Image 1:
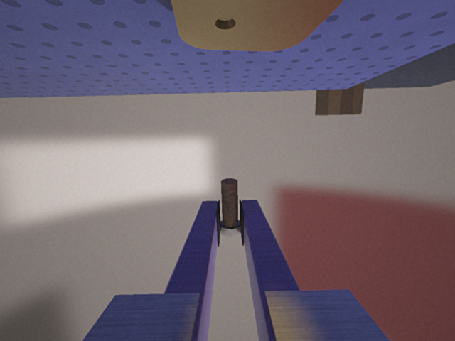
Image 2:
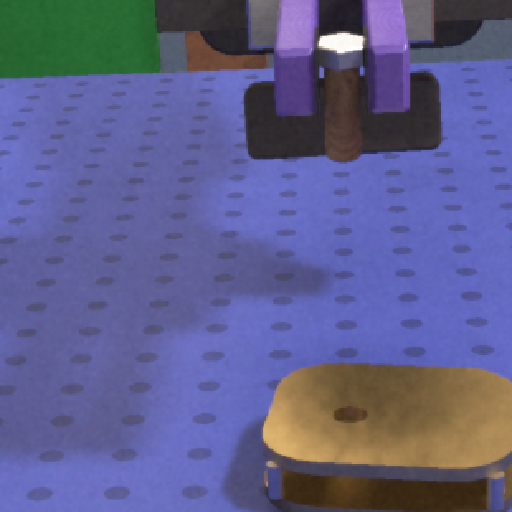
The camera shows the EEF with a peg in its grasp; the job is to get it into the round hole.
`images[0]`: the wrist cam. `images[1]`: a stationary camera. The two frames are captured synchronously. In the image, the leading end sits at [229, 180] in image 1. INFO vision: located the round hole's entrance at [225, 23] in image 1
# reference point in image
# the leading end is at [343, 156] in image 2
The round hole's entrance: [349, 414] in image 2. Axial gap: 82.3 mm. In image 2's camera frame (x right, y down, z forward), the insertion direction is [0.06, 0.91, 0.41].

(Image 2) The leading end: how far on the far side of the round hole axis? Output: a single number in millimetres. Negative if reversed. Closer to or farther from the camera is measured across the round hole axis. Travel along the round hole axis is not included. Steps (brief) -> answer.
Image 2: leading end at [343, 156], round hole at [349, 414]
Image 1: leading end at [229, 180], round hole at [225, 23]
Let g be the gap along the axis, d the offset away from image 2's camera, and s the offset to the right in image 2
s ≈ 0.0 mm
In image 2 it looks 73.3 mm out along the axis: 0.89 g + 0.47 d = 73.3
In image 1 it looks 72.7 mm out along the axis: 0.89 g - 0.46 d = 72.7
Solving: g = 82.0 mm, d = 0.6 mm
Final answer: 0.6

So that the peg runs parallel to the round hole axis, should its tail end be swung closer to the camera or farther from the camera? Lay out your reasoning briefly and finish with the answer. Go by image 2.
If it were straight, the peg would be seen about 71° from end-on
It's seen about 66° from end-on
Its tail end leans 71 - 66 = 5° closer to the camera, so its leading end points farther from the camera
Final answer: Farther
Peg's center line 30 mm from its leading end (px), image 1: [230, 225]
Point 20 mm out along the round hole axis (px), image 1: [226, 66]
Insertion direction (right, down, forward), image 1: [-0.02, -0.98, -0.19]
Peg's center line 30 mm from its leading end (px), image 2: [341, 56]
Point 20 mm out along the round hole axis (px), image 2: [348, 355]
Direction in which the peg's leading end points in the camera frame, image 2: [0.07, 0.87, 0.49]
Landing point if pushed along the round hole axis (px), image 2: [349, 413]
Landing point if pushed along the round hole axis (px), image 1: [225, 22]
